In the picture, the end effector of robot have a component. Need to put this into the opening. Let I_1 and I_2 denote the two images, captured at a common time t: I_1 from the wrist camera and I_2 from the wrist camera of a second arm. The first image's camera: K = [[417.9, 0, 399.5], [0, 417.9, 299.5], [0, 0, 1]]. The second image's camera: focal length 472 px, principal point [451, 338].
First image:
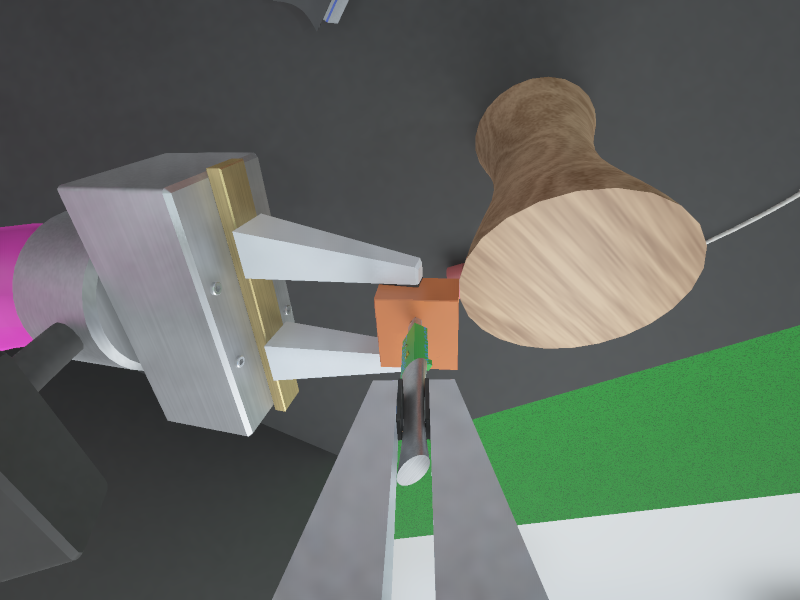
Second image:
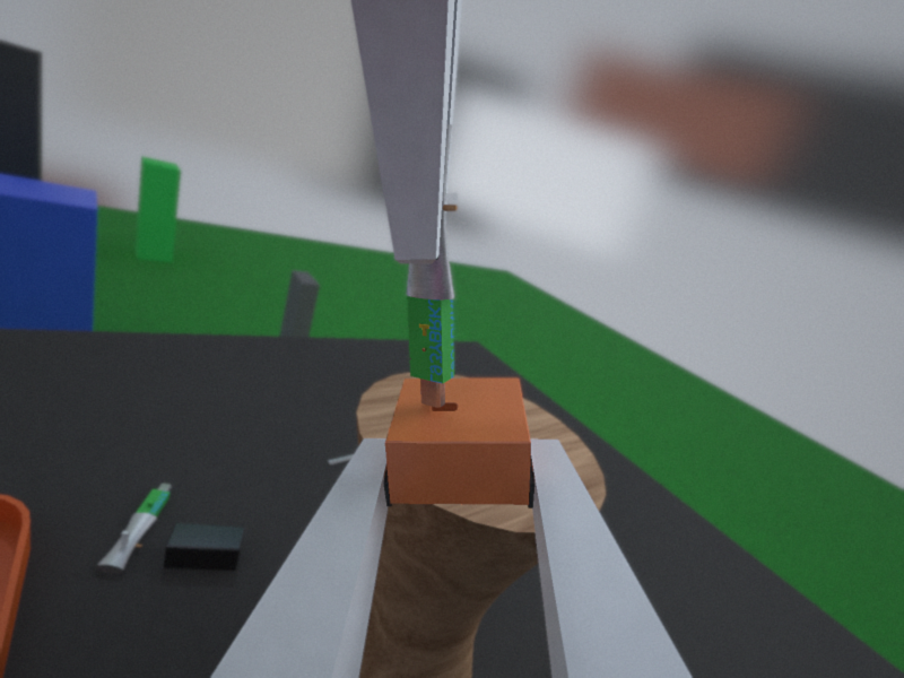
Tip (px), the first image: [414, 323]
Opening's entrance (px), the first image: [415, 328]
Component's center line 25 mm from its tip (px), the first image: [414, 371]
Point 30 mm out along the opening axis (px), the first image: [405, 386]
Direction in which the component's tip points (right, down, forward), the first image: [0.04, -0.52, 0.85]
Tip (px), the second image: [433, 403]
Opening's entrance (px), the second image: [444, 406]
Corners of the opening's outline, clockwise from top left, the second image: [431, 402], [457, 402], [456, 411], [430, 410]
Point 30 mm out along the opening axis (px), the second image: [439, 281]
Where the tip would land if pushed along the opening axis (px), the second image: [433, 406]
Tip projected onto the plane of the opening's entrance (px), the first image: [415, 322]
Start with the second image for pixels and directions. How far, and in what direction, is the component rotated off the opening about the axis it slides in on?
30 degrees clockwise
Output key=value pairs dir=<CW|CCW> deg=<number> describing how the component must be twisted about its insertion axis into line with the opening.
dir=CCW deg=30
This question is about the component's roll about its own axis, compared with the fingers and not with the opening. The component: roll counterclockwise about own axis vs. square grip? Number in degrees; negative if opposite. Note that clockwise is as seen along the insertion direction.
-30
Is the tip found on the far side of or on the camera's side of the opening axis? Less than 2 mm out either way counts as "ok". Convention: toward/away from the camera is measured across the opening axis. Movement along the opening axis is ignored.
ok
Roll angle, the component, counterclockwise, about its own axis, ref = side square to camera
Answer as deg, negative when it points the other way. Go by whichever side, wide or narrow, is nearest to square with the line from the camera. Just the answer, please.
-35
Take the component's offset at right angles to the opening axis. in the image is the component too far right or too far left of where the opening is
too far left
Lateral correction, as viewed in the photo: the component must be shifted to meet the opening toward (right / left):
Right
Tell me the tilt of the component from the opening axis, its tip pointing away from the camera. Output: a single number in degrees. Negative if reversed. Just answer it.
-5
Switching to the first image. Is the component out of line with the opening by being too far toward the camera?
Yes
